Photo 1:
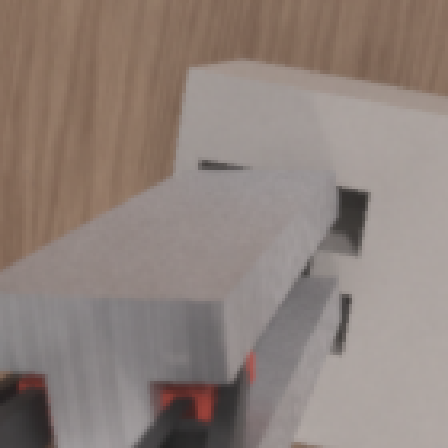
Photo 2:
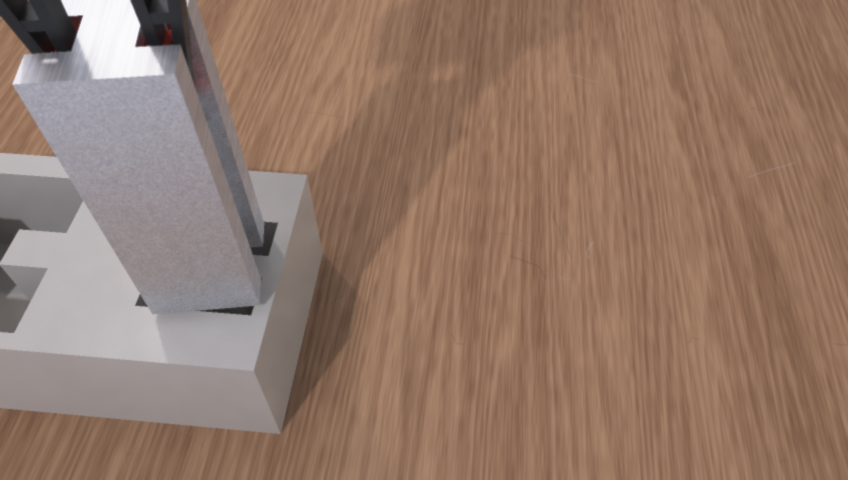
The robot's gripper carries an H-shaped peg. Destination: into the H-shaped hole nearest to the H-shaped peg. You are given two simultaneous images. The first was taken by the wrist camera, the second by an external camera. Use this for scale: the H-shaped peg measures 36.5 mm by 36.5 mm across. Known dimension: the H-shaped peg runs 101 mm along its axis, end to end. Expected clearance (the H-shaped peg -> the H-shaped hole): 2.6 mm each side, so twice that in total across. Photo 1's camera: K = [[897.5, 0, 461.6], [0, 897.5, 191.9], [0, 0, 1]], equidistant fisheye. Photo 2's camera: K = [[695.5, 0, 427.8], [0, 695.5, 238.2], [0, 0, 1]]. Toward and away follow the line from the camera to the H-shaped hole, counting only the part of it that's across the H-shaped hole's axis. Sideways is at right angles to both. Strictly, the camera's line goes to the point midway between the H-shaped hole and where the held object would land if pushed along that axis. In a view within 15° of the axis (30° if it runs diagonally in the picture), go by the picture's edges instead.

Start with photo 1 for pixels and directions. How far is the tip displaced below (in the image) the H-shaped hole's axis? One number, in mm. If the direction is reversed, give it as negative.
-3.8
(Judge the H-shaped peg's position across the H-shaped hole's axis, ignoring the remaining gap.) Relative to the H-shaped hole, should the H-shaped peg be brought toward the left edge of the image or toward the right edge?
It should be brought toward the right edge.
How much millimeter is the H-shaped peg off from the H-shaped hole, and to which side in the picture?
1.4 mm to the left
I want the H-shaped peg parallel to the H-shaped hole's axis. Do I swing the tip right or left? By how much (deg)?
0°
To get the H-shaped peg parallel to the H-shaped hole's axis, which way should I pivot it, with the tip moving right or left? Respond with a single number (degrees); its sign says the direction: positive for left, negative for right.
0
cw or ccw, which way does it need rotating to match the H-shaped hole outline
cw
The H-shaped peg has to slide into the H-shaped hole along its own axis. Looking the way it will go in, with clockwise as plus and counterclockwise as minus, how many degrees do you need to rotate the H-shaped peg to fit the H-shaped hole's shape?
+11°
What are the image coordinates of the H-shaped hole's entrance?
x=270, y=259
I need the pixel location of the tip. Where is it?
x=262, y=246
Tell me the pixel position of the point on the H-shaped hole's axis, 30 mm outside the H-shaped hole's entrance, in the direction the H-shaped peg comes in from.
x=240, y=296
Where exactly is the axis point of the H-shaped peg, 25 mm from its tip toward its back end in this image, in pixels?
x=236, y=275
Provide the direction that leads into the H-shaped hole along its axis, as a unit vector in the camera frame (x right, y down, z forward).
[0.01, -0.18, 0.98]
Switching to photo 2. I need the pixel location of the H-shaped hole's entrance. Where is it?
x=209, y=262
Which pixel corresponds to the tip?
x=211, y=266
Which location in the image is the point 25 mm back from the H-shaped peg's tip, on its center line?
x=192, y=223
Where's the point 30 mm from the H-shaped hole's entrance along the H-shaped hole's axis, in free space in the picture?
x=187, y=209
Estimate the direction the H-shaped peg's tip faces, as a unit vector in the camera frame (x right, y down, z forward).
[0.00, 0.61, 0.79]
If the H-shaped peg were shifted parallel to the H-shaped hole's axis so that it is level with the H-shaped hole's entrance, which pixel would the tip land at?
x=212, y=270
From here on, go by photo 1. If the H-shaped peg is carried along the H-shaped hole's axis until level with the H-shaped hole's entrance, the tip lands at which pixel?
x=264, y=243
